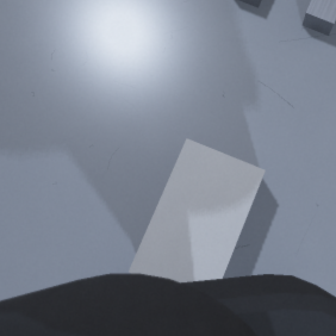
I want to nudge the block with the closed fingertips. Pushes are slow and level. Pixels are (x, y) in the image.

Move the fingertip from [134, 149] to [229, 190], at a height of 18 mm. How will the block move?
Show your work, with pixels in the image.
In the image, it goes mostly right.
The center of mass is at [200, 221].
The push's line passes above the center of mass.
Pushing right, above the center of mass, turns it clockwise.
Answer: It slides, and turns clockwise by about 40° (seen from above).
